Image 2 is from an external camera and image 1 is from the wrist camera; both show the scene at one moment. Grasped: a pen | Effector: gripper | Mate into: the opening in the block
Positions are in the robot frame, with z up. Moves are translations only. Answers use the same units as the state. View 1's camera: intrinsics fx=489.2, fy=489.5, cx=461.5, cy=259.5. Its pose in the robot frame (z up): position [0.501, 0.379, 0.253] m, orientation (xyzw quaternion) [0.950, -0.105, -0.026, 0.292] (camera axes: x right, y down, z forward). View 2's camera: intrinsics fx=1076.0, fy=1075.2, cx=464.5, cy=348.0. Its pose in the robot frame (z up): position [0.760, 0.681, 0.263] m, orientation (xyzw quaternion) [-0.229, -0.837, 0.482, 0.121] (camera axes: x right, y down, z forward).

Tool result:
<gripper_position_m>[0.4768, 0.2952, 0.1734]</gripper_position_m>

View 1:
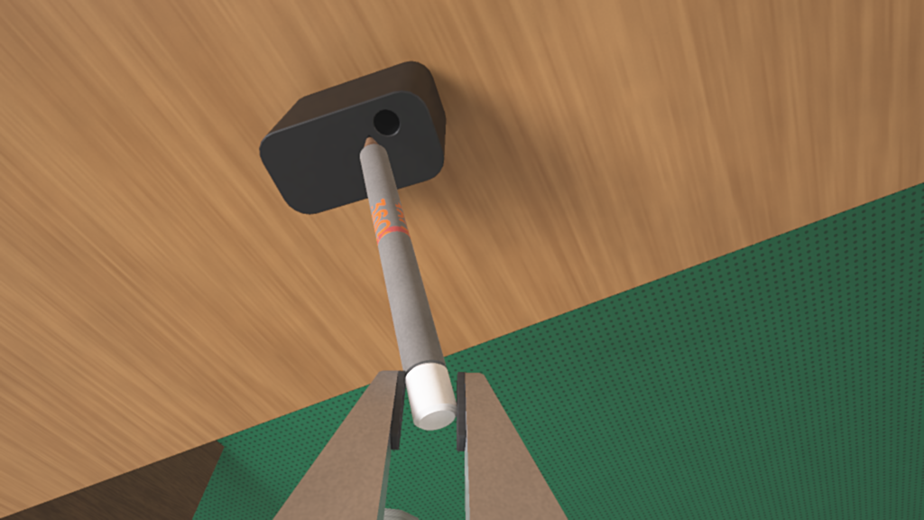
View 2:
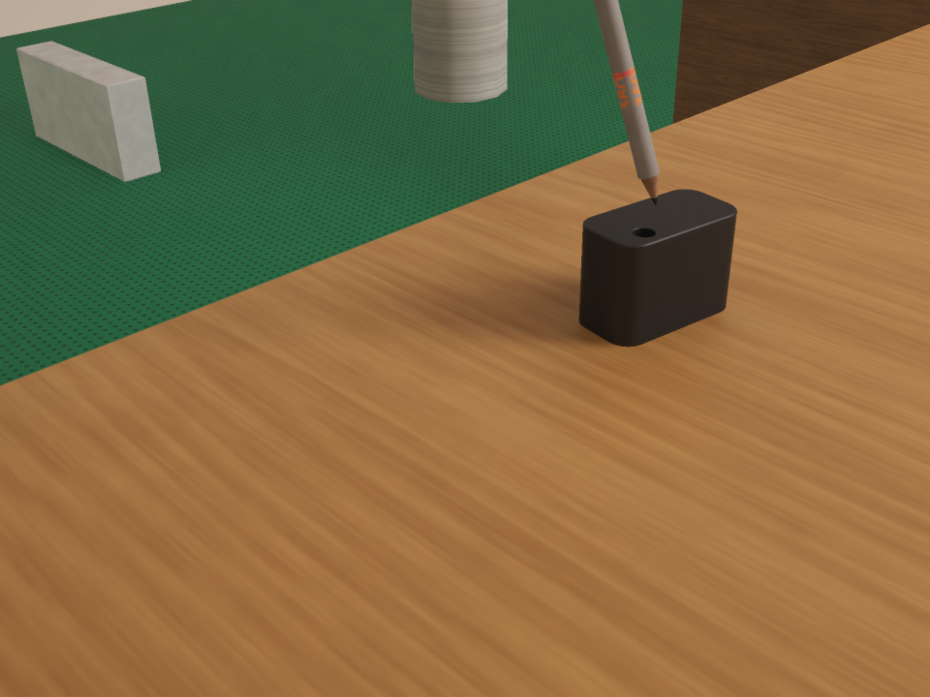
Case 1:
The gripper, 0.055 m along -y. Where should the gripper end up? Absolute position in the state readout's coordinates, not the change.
[0.4768, 0.2402, 0.1734]
